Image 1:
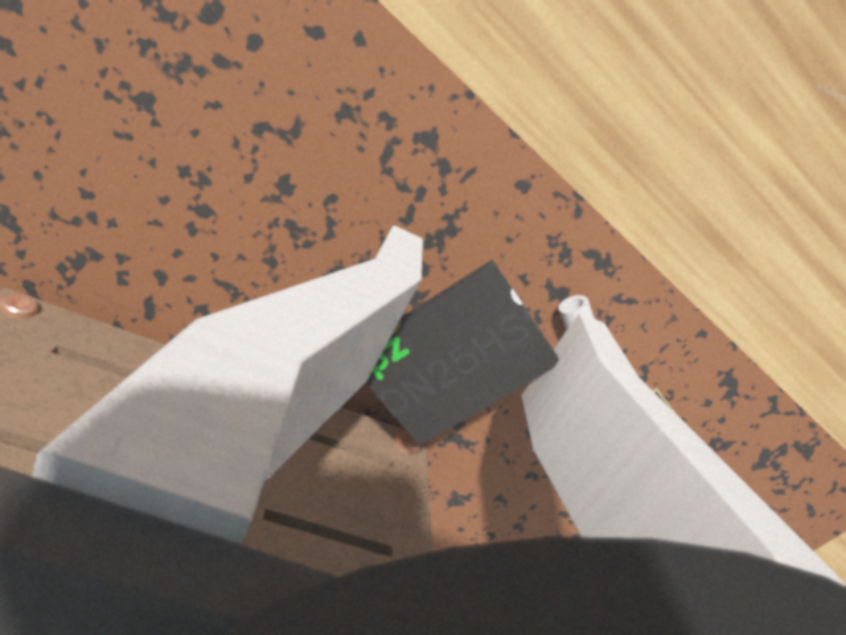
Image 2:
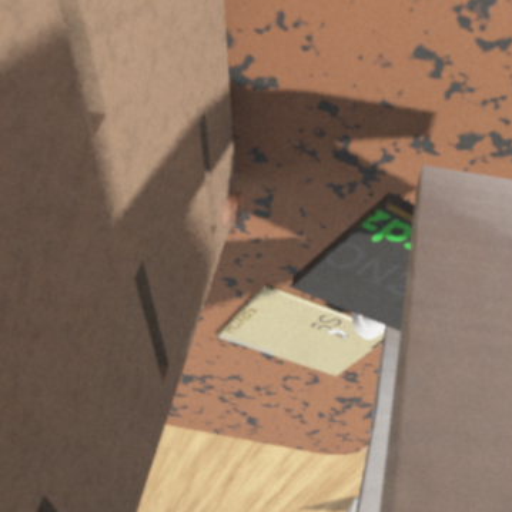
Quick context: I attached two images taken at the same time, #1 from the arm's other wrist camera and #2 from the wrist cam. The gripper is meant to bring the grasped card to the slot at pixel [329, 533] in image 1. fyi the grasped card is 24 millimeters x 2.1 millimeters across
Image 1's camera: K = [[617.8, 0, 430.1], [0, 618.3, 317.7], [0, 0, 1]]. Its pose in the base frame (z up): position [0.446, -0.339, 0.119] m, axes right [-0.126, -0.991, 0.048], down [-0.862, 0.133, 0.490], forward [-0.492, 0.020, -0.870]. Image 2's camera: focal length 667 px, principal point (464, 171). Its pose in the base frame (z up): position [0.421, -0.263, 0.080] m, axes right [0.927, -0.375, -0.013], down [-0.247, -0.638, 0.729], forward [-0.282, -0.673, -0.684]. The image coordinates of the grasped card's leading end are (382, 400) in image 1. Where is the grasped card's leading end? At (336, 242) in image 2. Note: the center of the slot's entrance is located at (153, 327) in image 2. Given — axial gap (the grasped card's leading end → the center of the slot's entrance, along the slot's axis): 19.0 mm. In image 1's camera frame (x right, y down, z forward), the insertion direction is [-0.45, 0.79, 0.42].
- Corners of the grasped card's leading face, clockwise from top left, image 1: (344, 352), (418, 439), (418, 445), (343, 358)
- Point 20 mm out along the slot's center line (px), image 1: (375, 455)
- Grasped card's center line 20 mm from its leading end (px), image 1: (471, 346)
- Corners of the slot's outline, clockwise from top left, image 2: (142, 258), (169, 365), (162, 383), (134, 278)
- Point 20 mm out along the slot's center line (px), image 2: (325, 346)
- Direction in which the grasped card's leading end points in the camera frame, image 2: [-0.75, -0.44, -0.50]
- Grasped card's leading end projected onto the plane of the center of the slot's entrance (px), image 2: (195, 223)
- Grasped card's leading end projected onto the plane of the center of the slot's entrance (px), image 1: (343, 469)
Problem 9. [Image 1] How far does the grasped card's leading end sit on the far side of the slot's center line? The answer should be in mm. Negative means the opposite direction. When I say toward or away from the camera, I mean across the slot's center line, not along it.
+16.3
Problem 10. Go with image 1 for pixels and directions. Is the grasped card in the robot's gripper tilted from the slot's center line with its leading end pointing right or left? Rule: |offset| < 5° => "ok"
Left
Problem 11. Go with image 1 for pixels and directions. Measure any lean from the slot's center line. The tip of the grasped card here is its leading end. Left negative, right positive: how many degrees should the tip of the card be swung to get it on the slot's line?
28°
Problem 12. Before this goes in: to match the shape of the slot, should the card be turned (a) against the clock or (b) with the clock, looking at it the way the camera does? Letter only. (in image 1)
a
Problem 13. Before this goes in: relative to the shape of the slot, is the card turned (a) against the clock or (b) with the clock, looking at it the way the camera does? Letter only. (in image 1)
b
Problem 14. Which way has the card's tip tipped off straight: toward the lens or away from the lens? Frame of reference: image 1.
Toward the lens, by 11°.
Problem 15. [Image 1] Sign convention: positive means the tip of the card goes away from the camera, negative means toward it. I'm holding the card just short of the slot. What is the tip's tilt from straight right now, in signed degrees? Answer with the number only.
-11
